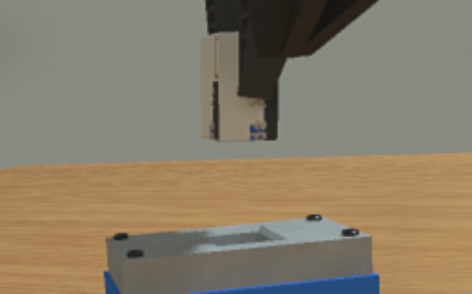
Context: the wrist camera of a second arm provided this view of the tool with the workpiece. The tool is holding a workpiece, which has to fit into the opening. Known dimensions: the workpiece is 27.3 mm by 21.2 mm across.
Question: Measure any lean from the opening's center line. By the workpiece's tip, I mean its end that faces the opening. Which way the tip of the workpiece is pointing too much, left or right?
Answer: It points too much to the left.
